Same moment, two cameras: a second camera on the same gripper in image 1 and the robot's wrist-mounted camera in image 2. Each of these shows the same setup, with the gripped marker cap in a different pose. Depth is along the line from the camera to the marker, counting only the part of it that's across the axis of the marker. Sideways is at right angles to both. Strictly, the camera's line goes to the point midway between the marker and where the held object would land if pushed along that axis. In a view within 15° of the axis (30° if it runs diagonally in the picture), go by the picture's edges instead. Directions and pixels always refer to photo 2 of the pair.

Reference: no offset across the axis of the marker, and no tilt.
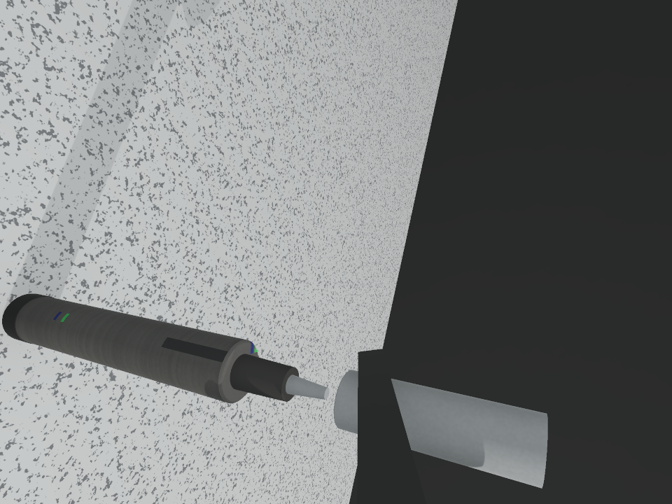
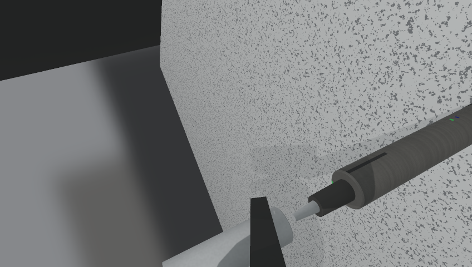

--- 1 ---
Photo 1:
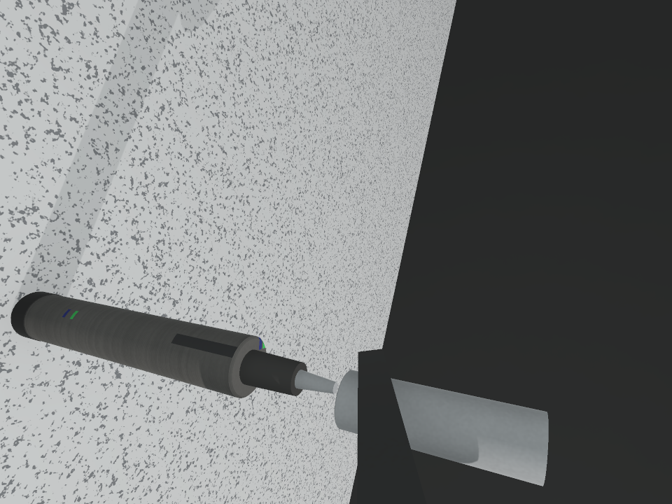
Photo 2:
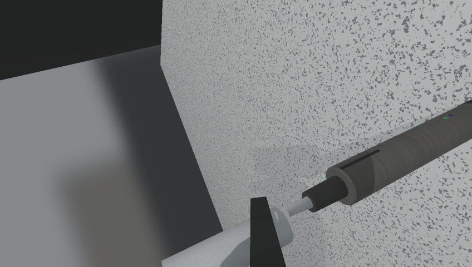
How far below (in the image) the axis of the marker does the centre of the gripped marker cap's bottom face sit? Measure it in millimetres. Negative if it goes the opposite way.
2.5

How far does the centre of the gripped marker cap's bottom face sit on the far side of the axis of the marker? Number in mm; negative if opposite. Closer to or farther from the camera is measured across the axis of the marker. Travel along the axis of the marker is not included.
-1.2

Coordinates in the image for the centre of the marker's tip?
(286, 213)

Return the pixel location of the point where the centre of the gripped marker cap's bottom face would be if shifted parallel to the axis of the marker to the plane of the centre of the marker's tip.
(291, 219)

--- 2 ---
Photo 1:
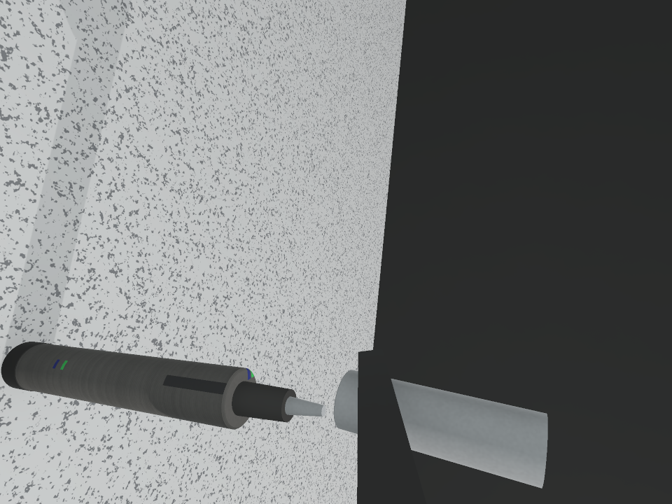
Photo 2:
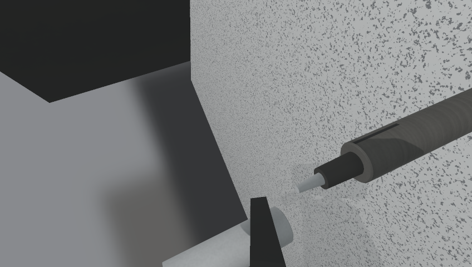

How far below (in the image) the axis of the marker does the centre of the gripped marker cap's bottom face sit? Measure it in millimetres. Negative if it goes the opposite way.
8.2

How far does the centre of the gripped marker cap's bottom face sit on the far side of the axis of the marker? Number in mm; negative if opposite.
5.4

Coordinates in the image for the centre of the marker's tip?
(297, 189)

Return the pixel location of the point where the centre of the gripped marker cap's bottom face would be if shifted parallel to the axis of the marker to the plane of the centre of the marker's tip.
(303, 213)

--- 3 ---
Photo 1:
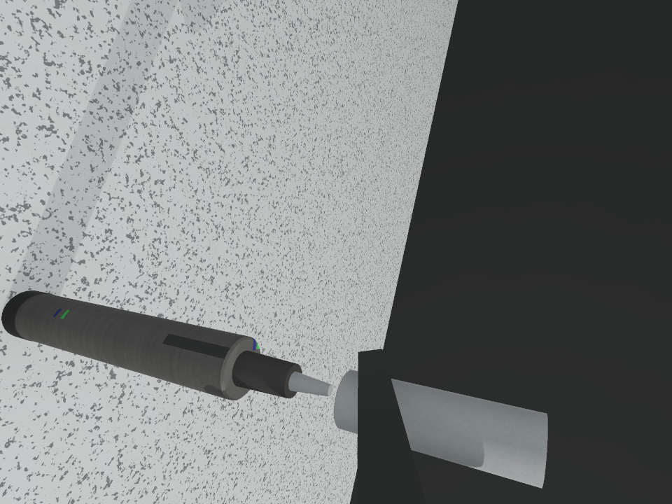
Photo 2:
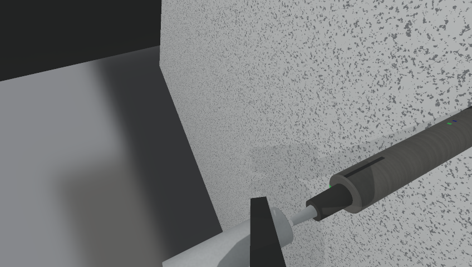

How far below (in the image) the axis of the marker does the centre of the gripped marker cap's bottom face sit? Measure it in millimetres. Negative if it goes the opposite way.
-0.9

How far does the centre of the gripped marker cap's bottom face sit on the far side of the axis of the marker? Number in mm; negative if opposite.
-1.2

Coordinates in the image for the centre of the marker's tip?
(291, 222)

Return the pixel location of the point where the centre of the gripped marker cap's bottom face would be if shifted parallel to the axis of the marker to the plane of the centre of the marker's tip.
(290, 219)

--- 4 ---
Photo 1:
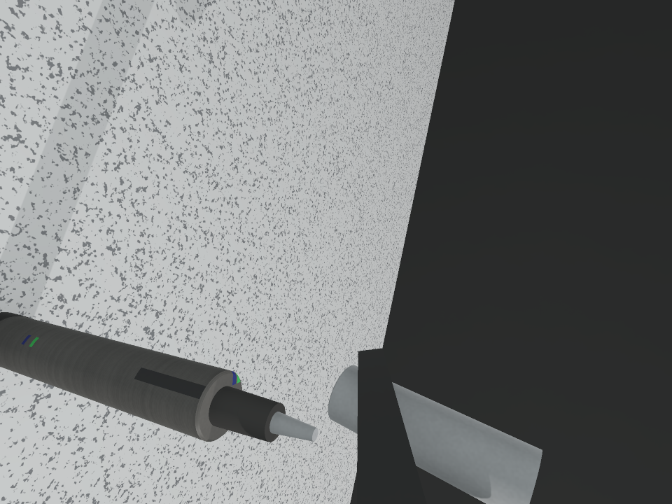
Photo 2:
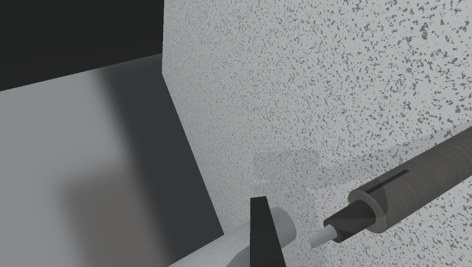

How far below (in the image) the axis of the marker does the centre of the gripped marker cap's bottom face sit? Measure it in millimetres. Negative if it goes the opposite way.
-9.6

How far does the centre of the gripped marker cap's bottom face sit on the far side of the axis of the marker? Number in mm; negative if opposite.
7.0

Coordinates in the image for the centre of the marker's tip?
(308, 245)

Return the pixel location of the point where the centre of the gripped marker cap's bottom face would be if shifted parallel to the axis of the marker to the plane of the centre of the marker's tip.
(286, 221)
